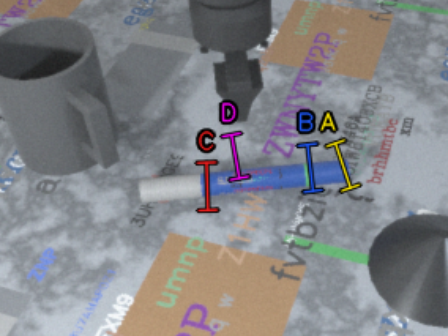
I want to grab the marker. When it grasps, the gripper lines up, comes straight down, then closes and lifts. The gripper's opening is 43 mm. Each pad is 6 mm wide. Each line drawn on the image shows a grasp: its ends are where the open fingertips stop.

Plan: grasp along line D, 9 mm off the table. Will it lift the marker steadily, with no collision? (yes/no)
no
